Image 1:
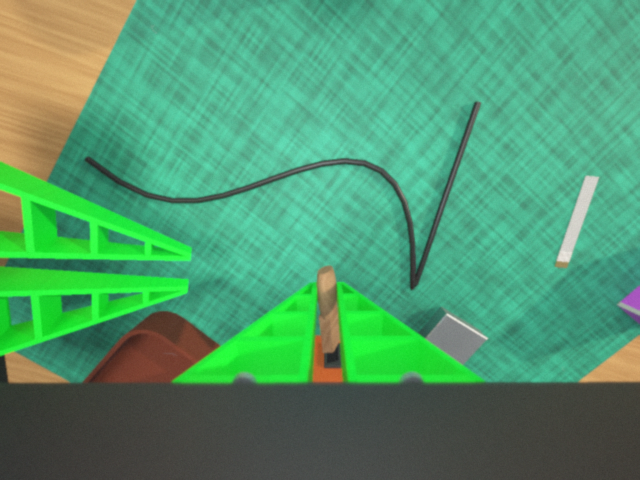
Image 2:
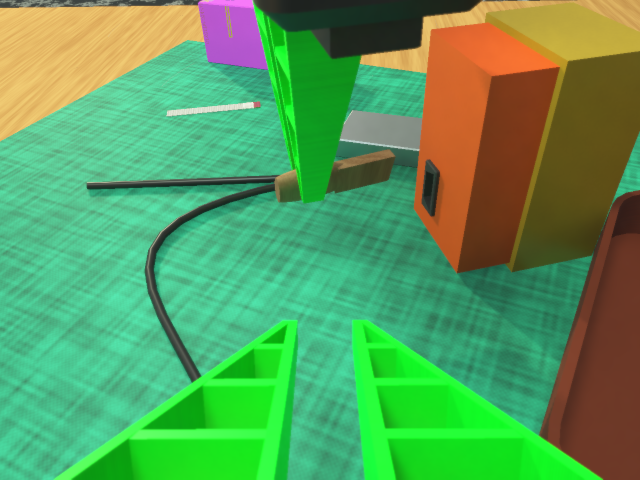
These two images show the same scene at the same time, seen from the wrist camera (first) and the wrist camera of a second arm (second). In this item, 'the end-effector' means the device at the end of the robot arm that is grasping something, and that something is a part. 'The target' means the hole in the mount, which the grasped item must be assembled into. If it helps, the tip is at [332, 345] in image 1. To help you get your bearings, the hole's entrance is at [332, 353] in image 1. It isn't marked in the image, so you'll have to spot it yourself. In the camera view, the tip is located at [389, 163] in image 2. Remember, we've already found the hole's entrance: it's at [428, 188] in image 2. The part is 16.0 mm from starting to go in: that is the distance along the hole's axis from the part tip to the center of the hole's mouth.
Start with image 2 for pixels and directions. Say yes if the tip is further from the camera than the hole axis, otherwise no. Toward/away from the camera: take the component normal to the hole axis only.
No
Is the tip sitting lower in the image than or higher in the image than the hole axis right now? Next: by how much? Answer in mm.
Higher, 11 mm
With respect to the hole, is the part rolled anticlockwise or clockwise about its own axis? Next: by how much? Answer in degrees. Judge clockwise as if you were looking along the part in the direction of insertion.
Clockwise, 22°
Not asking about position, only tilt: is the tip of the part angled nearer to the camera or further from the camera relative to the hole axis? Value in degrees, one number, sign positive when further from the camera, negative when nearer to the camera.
3
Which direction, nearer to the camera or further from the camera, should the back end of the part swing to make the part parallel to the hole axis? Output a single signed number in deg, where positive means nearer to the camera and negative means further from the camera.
-3
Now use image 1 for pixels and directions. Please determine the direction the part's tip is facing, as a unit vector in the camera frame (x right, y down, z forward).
[0.09, 0.97, 0.24]
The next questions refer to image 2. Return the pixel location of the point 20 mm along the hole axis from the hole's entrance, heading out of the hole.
[377, 197]
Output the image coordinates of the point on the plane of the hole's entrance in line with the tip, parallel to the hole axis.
[432, 156]
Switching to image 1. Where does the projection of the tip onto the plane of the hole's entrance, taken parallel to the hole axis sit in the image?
[332, 371]
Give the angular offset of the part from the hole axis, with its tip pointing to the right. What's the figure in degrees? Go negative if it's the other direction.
5
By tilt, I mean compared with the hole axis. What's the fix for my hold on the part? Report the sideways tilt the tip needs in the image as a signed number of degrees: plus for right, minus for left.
-5°
